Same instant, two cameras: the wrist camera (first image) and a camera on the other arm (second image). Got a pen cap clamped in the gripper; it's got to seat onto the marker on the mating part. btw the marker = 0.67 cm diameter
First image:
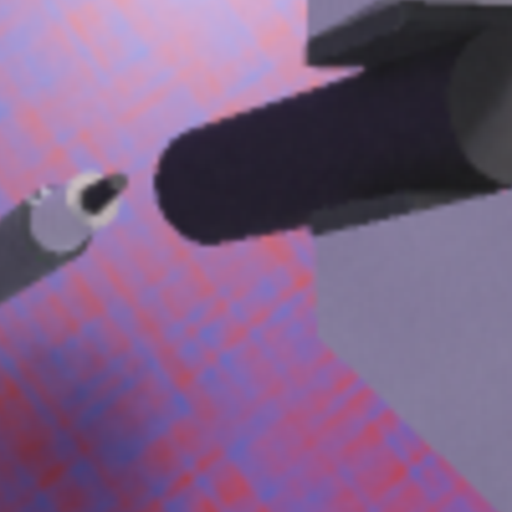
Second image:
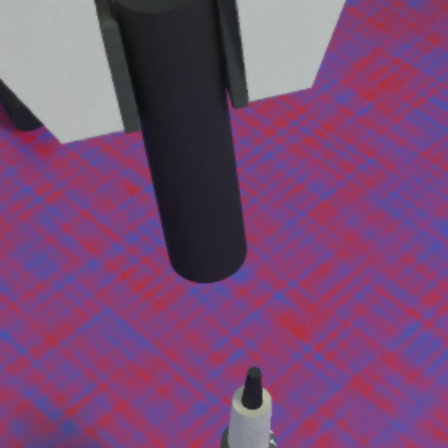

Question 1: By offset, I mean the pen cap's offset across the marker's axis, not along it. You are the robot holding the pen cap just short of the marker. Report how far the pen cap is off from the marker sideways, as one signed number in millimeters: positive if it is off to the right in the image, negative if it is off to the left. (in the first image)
-1.7 mm

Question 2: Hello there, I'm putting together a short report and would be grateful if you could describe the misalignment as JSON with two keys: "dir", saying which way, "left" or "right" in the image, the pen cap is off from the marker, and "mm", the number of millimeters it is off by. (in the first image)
{"dir": "left", "mm": 1.7}

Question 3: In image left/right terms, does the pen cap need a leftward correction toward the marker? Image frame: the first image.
No

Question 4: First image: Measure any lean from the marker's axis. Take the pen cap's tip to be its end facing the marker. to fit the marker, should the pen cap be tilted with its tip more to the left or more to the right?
right

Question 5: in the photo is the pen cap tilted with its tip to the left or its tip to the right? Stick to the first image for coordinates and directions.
left

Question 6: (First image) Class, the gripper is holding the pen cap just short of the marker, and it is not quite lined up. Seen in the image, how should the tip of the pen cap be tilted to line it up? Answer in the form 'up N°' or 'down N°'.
down 7.4°

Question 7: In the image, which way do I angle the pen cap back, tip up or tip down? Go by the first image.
Tip down

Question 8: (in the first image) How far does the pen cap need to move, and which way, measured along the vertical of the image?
7.2 mm toward the top

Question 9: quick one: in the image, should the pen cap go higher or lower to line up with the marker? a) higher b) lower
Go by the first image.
a
